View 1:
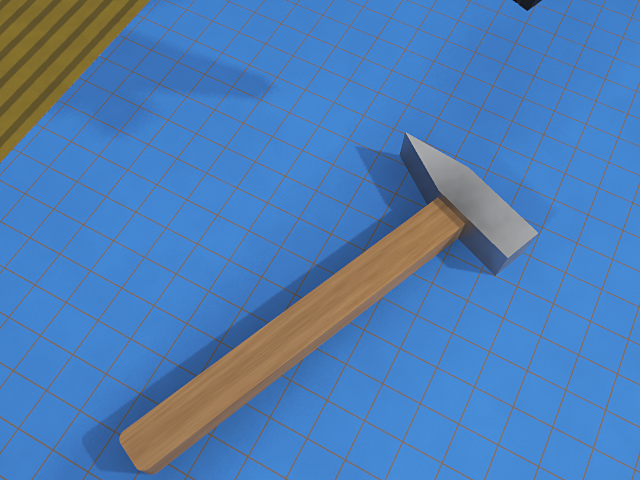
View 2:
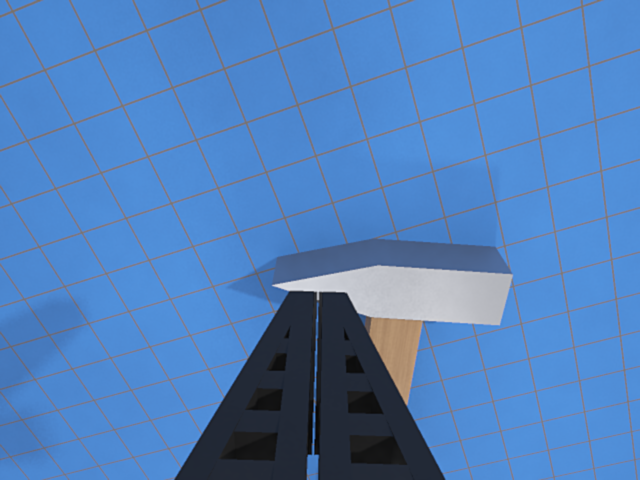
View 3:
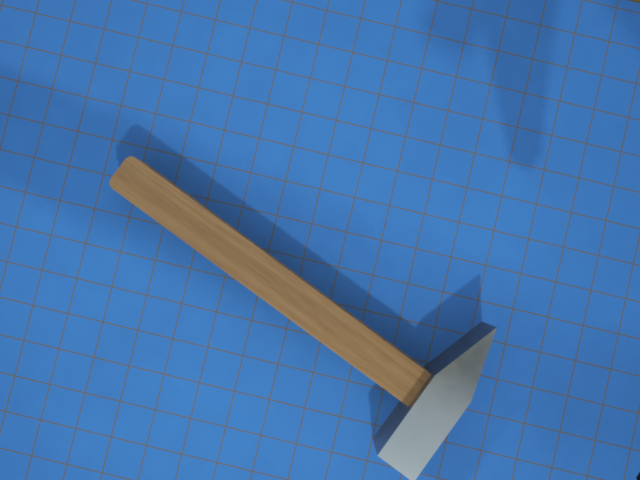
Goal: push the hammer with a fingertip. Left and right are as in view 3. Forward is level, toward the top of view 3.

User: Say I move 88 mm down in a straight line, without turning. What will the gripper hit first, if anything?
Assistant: Nothing
